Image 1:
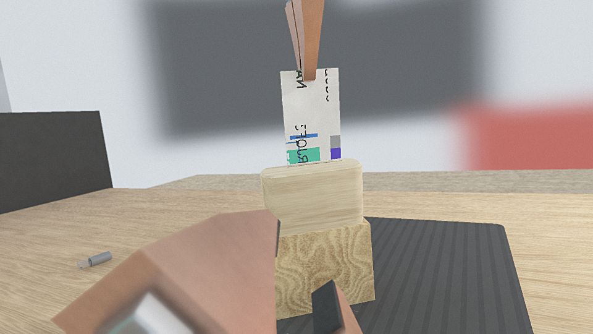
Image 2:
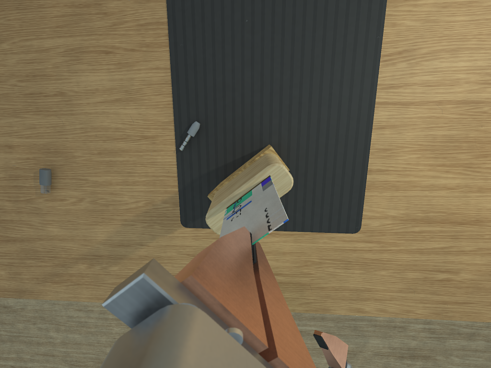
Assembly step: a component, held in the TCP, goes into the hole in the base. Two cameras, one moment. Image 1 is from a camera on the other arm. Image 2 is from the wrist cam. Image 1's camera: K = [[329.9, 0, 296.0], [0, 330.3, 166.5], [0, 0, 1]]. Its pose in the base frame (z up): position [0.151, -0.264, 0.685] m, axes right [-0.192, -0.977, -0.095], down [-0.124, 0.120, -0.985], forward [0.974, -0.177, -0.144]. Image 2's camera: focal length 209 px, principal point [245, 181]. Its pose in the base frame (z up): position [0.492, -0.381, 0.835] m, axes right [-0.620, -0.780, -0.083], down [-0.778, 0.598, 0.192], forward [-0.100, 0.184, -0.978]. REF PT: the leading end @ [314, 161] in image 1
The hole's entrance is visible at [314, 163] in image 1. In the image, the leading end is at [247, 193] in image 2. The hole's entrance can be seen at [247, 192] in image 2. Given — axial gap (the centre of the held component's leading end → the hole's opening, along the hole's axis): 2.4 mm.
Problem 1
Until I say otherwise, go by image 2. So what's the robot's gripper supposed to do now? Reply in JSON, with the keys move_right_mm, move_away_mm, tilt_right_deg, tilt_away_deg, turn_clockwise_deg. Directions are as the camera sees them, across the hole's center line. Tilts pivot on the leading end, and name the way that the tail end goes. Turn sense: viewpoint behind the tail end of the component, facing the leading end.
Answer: {"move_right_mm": 0.0, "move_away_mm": 0.0, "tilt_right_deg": 0, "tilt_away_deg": 0, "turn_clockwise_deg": 0}
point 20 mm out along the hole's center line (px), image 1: [313, 143]
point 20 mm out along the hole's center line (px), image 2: [247, 200]
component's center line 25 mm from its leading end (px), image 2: [247, 204]
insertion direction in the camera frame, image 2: [0.00, -0.29, 0.96]
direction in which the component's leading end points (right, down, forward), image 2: [0.00, -0.29, 0.96]
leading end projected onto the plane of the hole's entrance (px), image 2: [247, 192]
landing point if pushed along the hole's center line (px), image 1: [314, 163]
